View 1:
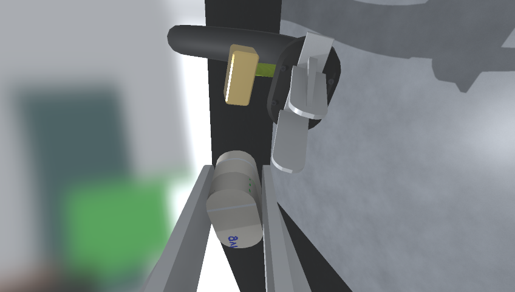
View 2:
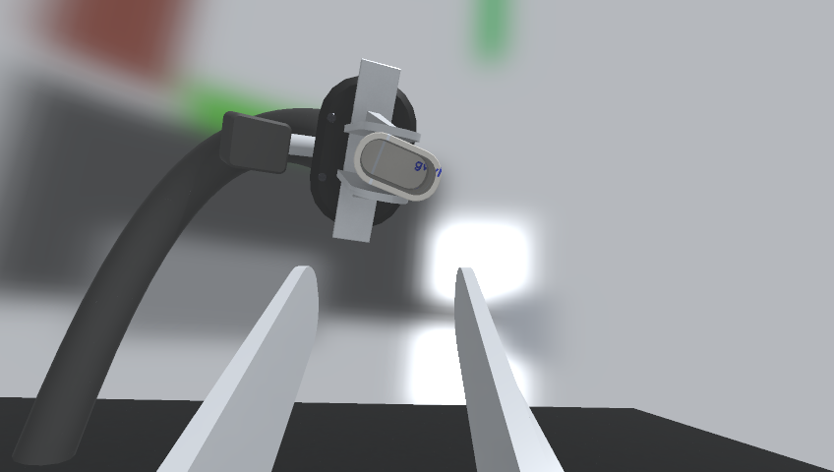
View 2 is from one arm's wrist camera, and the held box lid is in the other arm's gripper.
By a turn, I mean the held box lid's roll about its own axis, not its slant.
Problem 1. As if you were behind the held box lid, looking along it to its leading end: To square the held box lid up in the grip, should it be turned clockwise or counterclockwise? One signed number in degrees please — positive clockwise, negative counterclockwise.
11
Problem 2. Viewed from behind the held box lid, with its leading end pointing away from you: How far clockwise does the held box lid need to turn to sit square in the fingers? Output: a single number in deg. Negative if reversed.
11
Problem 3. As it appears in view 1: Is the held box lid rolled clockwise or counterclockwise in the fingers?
Counterclockwise
